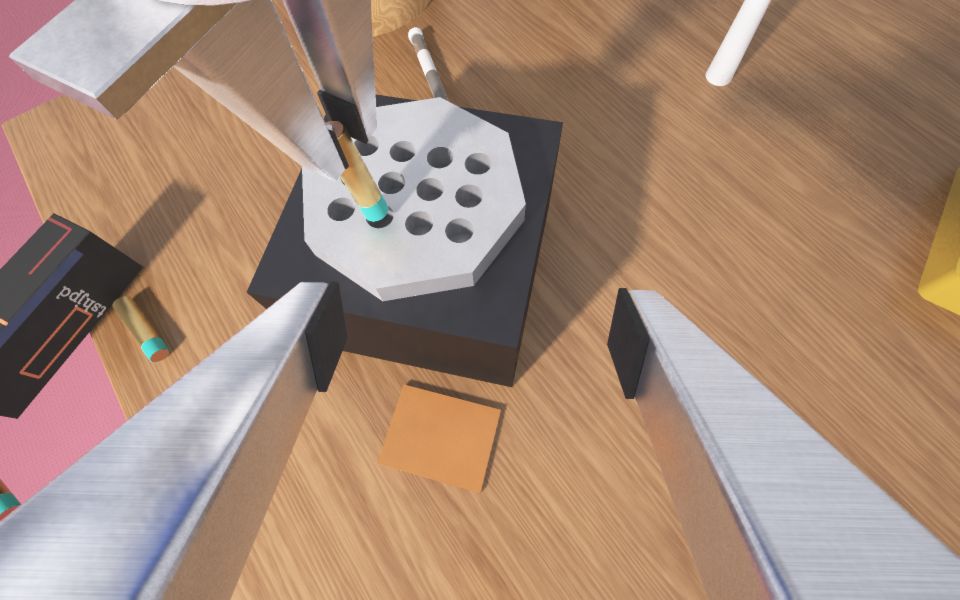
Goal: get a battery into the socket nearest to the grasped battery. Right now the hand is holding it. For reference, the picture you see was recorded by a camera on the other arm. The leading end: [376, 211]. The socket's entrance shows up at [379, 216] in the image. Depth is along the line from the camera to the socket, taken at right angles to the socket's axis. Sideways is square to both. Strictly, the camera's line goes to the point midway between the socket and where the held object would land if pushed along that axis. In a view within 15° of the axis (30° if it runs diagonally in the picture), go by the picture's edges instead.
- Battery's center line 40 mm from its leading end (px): [334, 139]
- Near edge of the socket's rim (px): [384, 227]
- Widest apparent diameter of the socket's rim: 28 px
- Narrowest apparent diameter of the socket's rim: 23 px
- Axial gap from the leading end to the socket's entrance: 3 mm
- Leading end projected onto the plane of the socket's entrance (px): [378, 215]
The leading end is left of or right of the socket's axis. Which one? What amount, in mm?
0 mm
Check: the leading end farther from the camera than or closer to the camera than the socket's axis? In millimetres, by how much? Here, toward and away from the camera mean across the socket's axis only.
Farther, 1 mm
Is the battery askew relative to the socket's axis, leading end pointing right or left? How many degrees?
Right, 6°
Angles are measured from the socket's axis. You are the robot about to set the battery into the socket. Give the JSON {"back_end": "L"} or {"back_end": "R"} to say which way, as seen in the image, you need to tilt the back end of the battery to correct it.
{"back_end": "R"}
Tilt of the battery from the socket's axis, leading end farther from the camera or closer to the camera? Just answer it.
Closer
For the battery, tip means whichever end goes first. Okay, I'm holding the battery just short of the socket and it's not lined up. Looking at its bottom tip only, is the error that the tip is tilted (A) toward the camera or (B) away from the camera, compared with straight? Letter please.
A
